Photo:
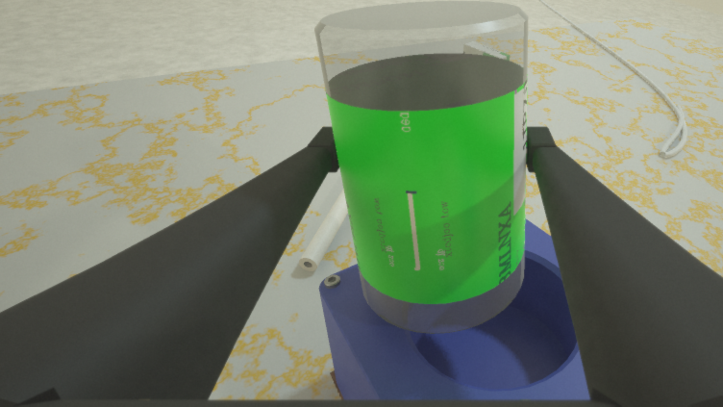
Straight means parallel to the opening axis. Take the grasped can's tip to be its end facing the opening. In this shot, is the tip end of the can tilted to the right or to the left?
It's tilted to the right.
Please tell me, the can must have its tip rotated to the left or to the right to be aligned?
To the left.
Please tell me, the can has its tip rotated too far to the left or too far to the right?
Too far to the right.
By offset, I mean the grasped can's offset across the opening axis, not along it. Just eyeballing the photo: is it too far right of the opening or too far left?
It's too far left.
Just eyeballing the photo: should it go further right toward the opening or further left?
It should go further right.
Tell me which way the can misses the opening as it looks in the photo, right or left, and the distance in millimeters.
Left, 18.6 millimeters
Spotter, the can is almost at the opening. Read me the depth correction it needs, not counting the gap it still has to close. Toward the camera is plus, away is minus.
+8.2 mm
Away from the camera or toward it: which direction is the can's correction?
Toward the camera.
